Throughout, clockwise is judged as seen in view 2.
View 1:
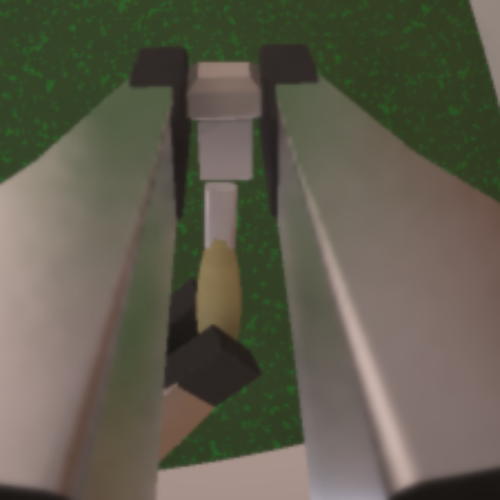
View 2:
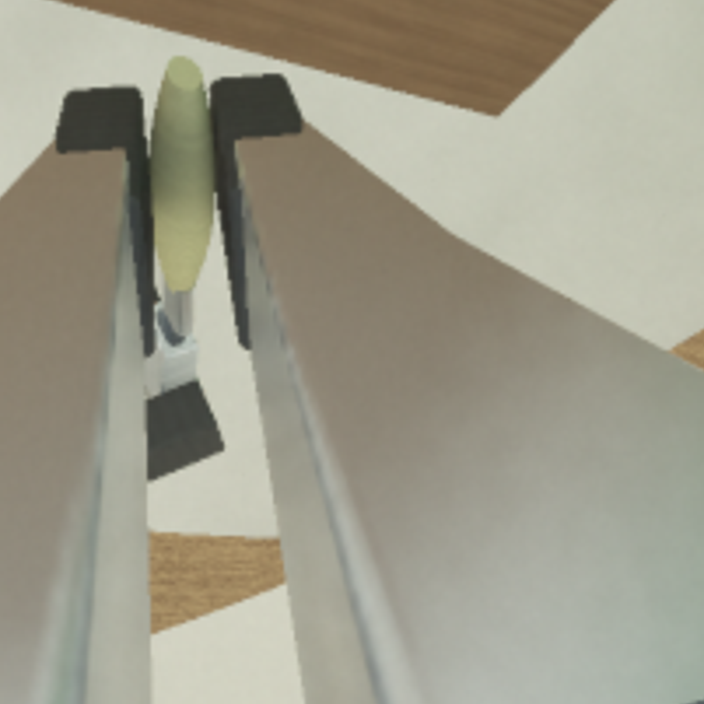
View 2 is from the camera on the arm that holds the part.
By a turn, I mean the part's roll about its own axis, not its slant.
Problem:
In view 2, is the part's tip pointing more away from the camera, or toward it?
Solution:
Away

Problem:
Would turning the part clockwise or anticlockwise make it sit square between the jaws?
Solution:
Clockwise

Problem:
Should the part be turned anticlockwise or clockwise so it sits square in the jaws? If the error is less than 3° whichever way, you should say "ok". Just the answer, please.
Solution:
Clockwise
